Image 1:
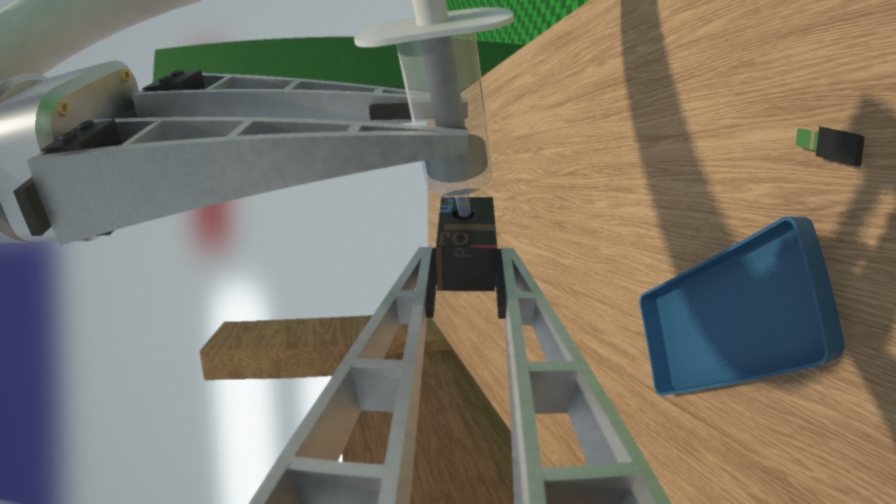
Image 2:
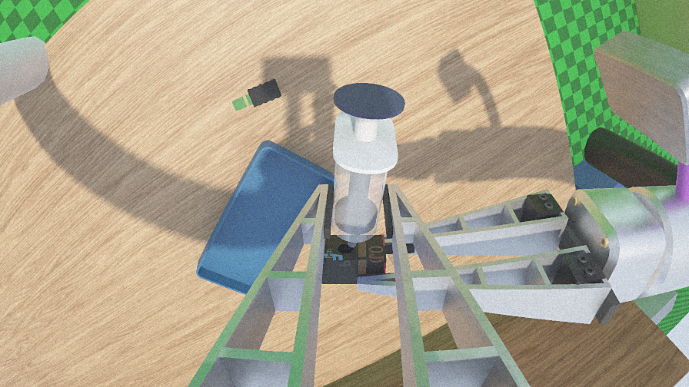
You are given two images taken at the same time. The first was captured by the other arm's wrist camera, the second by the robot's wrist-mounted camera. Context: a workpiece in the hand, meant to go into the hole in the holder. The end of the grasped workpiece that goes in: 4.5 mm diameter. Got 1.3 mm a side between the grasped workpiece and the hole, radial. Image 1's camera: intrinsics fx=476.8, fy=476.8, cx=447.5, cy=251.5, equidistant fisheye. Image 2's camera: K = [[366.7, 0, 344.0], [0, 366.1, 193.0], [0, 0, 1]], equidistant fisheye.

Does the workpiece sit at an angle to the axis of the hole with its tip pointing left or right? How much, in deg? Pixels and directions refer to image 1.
8 degrees right

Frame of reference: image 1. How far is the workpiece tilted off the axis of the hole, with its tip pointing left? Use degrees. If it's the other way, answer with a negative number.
-8

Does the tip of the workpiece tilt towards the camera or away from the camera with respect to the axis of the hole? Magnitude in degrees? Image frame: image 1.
6 degrees away

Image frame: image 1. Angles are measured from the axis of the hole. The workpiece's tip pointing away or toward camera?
away

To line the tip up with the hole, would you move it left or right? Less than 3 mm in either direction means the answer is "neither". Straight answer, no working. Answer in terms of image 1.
neither

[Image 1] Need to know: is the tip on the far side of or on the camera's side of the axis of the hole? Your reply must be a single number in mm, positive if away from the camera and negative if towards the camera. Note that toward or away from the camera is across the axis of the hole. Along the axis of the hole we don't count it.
-3.1

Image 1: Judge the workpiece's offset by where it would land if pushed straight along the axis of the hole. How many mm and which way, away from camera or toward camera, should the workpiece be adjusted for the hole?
3.1 mm away from the camera.

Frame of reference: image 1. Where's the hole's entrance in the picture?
(463, 214)

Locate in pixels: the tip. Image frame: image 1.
(464, 213)

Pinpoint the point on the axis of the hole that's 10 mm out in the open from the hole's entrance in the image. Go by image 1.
(463, 185)

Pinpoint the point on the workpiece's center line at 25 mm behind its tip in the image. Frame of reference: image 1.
(452, 140)

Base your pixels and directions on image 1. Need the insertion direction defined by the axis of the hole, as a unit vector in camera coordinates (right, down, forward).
[0.01, 0.82, 0.57]

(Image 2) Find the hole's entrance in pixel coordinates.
(345, 248)

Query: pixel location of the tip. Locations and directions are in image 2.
(351, 244)

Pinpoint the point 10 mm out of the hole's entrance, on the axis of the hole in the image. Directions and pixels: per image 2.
(344, 232)

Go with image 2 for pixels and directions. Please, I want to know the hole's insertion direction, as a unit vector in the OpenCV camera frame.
[0.03, 0.83, 0.56]

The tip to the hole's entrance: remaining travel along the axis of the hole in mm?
2.1 mm

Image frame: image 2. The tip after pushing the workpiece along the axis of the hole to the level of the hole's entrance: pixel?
(352, 248)

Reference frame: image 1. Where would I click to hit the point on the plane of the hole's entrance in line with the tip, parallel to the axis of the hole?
(464, 219)
